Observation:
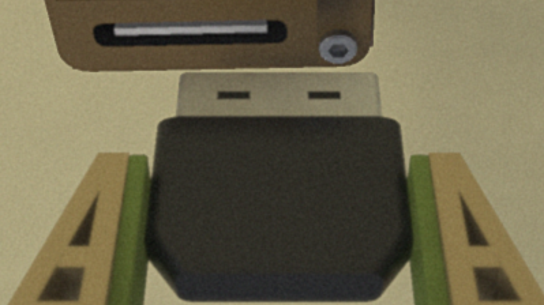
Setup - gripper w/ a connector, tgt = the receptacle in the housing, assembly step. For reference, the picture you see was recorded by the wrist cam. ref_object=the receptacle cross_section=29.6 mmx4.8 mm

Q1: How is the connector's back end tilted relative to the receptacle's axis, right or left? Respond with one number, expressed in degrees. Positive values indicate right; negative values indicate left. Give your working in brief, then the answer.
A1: Leading end at (278, 81)
30 mm back along its center line: (278, 246)
If it were straight, that would be at (276, 246)
The difference has a component of 2.4 px right
At about 8.0 px/mm, that's 2.4 / 8.0 = 0.3 mm
Its back end leans asin(0.3 / 30) = 1° that way, so its leading end points left
=> 1

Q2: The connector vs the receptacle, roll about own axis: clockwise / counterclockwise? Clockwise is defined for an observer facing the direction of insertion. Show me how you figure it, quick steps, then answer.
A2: Across its leading end, its midline runs from (179, 81) to (378, 81)
Matched to the receptacle, that would run from (180, 83) to (378, 78)
So it's rolled about 2° clockwise
=> clockwise

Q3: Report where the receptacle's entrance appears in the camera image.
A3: (190, 33)

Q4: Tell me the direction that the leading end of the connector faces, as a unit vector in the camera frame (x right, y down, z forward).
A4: [0.00, -0.72, 0.69]

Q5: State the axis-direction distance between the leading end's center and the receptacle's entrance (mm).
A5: 9.6

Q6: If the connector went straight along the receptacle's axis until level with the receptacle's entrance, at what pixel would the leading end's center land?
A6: (279, 38)

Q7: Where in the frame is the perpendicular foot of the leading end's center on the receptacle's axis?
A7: (185, 76)
